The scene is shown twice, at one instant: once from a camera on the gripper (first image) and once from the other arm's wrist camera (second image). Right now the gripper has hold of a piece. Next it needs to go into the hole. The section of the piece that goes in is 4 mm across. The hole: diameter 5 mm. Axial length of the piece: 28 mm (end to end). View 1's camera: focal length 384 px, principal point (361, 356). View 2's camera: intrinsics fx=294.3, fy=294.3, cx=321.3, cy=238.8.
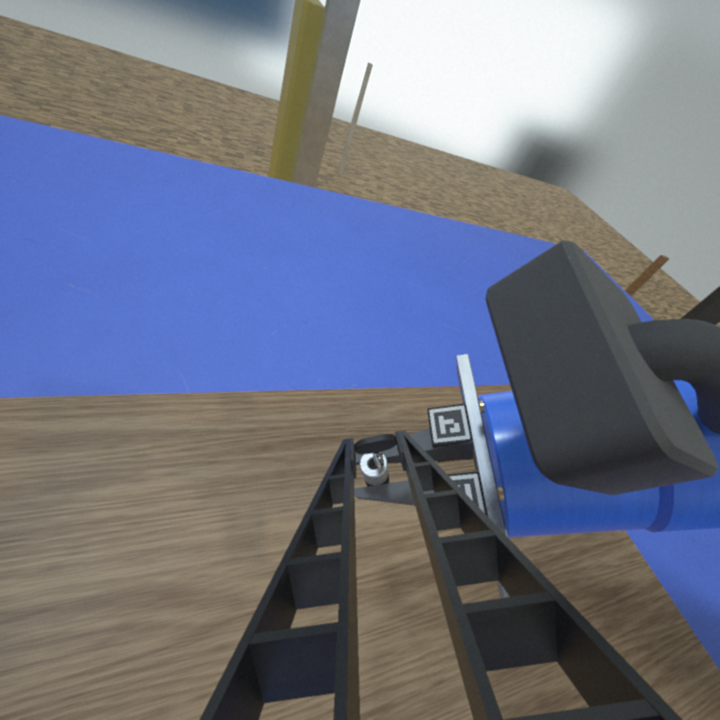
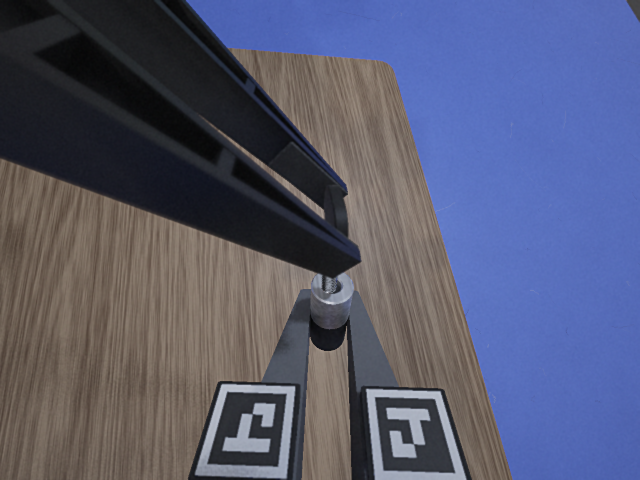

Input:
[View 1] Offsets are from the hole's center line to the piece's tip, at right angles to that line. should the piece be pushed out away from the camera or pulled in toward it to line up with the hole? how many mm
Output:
pushed out away from the camera, 1.6 mm
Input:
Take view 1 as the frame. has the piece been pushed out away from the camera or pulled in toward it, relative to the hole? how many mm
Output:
pulled in toward the camera, 1.6 mm
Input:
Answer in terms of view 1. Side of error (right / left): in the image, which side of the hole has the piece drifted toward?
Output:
Right
